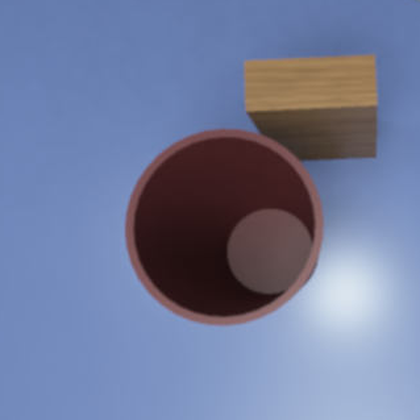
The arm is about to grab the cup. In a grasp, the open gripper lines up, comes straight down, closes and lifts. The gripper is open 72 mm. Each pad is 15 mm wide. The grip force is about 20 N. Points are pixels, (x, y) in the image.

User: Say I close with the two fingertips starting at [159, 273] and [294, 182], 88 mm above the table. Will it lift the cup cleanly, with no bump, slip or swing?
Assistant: No.
